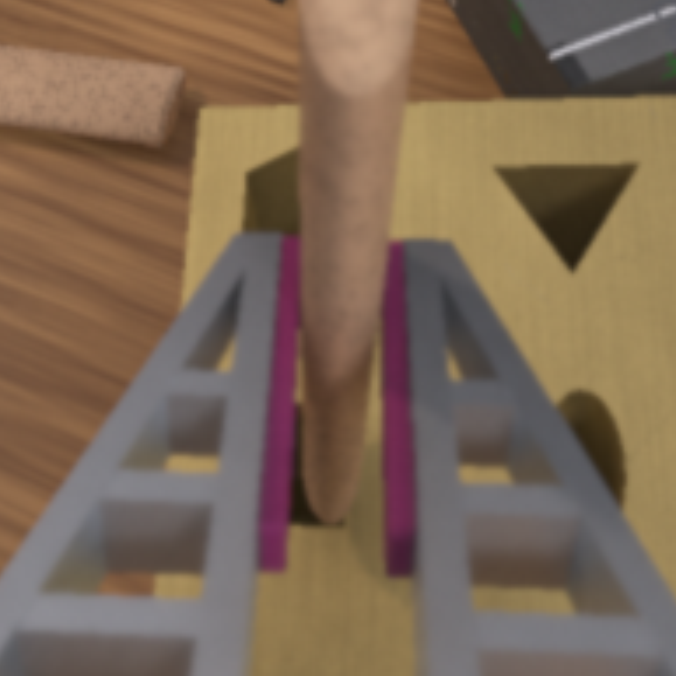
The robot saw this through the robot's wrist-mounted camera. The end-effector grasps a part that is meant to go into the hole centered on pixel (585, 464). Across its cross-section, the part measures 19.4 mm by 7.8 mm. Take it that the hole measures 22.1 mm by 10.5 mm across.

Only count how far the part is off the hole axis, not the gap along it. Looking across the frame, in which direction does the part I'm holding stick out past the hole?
To the left.

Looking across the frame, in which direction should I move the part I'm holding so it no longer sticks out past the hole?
To the right.

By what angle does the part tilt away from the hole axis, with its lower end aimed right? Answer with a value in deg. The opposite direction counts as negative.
-5.1

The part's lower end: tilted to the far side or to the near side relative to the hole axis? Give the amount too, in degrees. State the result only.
2.8 deg to the far side

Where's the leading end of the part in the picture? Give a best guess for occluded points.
(332, 455)

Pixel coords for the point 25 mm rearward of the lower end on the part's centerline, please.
(335, 385)

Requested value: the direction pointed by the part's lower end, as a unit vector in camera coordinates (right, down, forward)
[0.02, 0.42, 0.91]

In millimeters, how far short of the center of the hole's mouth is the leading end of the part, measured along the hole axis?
5 mm

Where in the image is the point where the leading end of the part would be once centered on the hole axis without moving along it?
(589, 451)

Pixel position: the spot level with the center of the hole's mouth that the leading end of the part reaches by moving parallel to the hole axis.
(334, 468)
